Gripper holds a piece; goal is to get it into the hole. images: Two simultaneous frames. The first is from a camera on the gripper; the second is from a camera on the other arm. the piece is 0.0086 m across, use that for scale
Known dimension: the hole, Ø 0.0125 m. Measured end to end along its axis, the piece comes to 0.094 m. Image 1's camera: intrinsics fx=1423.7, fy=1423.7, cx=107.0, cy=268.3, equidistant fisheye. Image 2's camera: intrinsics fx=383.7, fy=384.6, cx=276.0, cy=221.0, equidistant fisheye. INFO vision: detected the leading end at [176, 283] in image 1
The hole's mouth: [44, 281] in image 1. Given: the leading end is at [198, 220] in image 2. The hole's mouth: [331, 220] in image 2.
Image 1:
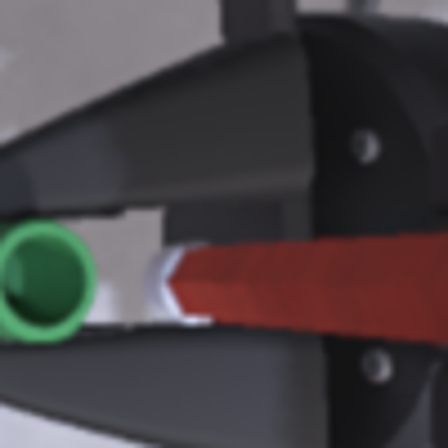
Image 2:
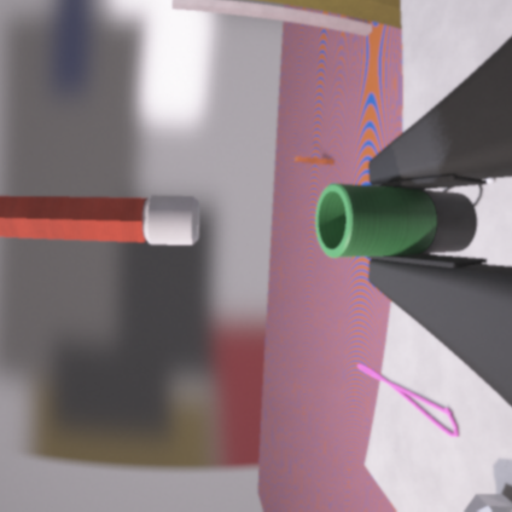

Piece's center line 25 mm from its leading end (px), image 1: [252, 284]
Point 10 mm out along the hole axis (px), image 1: [75, 281]
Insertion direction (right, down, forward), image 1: [-0.43, 0.00, 0.90]
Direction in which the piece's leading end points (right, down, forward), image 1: [-0.25, 0.00, 0.97]
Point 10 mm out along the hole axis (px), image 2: [287, 219]
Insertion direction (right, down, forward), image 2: [0.94, 0.01, 0.35]
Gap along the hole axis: 28.7 mm
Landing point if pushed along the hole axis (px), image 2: [340, 222]
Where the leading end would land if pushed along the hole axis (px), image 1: [72, 282]

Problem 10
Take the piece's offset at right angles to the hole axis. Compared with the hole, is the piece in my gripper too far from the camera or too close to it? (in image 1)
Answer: It's too far from the camera.

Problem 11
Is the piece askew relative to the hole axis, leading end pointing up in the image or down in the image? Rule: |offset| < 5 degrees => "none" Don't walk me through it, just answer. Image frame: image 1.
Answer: none

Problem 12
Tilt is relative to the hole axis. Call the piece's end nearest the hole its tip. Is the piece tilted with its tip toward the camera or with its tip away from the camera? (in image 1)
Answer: It's tilted 11° with its tip away from the camera.

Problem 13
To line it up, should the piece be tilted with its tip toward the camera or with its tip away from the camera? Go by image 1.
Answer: Tilt it 11° with its tip toward the camera.

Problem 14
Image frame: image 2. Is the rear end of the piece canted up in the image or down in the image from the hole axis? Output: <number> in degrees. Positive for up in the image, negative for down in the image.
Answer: 1

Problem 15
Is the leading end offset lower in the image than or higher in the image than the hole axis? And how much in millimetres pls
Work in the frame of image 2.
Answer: 0.4 mm lower

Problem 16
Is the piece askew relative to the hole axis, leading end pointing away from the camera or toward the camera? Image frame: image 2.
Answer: Toward

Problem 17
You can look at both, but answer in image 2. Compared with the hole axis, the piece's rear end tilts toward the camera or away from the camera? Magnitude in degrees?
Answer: 11 degrees away
